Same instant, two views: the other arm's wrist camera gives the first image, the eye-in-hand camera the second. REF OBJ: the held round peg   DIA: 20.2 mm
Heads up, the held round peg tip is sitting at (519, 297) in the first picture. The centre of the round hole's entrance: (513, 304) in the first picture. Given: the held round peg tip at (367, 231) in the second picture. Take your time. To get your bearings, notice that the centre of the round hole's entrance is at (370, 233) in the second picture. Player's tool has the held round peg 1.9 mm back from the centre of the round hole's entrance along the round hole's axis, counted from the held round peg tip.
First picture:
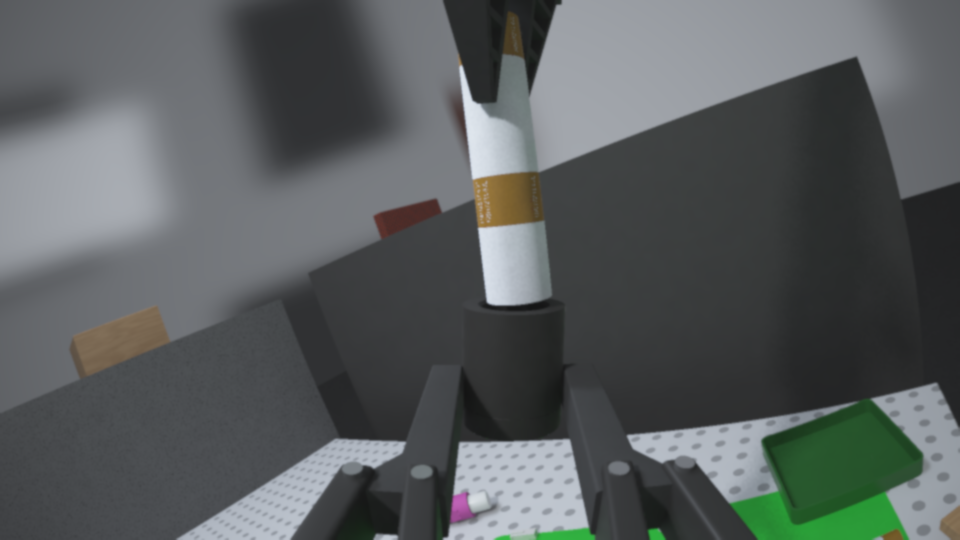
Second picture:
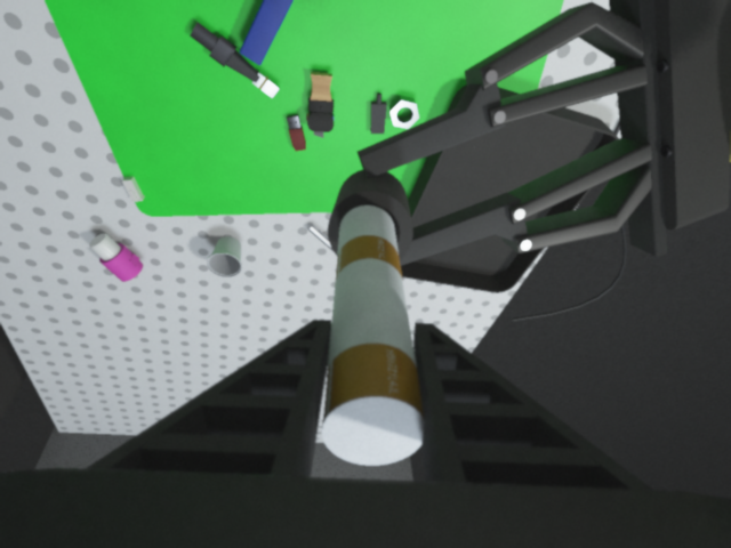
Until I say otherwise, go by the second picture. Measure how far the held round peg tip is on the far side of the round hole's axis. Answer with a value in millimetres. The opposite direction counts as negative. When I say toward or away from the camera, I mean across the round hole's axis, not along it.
-1.4
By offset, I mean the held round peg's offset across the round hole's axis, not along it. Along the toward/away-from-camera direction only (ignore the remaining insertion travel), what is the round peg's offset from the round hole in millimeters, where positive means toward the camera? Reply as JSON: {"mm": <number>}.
{"mm": 1.4}
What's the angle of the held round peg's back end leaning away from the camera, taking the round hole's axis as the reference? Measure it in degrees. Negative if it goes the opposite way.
+6
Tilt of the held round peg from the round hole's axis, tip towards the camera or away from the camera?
towards
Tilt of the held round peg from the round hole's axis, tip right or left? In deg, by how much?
3° left
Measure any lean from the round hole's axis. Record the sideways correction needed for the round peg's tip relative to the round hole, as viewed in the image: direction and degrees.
Right, 3°
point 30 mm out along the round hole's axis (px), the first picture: (514, 206)
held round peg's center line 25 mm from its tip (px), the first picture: (510, 217)
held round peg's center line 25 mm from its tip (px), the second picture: (368, 266)
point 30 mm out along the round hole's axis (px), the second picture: (367, 266)
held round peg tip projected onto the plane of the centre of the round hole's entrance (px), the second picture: (367, 229)
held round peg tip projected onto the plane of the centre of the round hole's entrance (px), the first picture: (519, 303)
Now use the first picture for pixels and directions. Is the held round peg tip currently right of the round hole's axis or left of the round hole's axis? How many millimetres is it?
1.8 mm right
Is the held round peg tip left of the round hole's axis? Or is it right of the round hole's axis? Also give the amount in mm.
1.8 mm right
